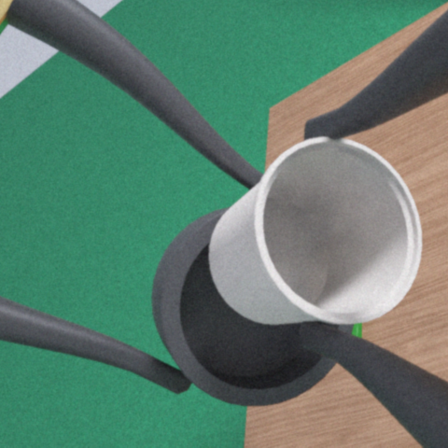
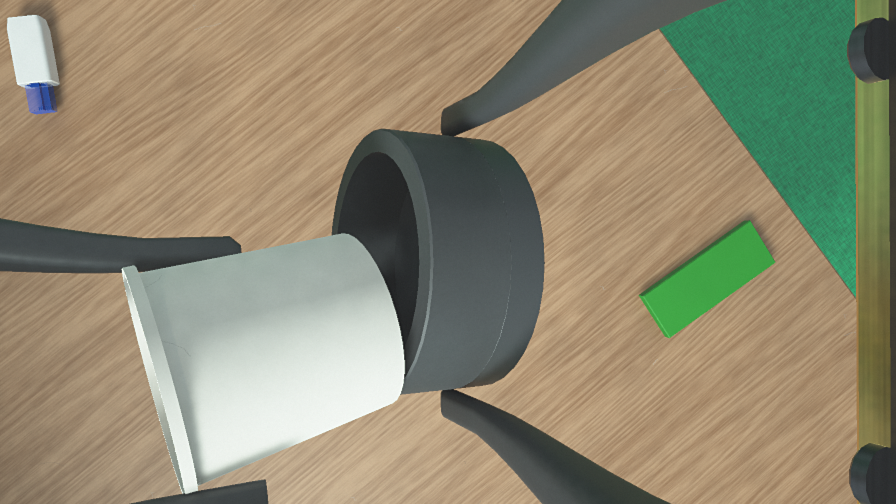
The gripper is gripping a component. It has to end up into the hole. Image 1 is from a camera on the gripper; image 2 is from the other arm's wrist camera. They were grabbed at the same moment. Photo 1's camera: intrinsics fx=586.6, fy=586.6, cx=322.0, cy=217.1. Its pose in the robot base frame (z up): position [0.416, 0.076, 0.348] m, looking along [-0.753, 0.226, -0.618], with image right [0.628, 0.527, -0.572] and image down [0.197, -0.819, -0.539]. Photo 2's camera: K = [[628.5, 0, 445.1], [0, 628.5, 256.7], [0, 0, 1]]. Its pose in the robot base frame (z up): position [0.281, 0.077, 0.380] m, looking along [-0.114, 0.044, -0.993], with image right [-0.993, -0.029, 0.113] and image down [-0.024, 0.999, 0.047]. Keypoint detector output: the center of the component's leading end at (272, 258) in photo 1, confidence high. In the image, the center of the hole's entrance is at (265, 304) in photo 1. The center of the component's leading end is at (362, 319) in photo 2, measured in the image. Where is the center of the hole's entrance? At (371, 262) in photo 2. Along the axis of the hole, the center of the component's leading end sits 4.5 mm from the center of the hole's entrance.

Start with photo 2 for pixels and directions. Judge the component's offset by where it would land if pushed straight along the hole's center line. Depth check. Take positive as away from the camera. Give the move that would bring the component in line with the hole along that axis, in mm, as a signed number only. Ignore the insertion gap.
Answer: +6
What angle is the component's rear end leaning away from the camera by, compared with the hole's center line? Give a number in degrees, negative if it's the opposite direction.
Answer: 0
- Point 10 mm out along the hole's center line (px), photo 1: (275, 308)
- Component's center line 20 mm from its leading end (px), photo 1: (302, 245)
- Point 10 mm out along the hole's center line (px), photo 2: (328, 262)
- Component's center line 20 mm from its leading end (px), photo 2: (269, 347)
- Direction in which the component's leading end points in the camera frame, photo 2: [0.85, -0.23, 0.48]
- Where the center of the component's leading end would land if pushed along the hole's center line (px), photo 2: (382, 318)
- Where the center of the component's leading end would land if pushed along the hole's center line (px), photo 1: (268, 257)
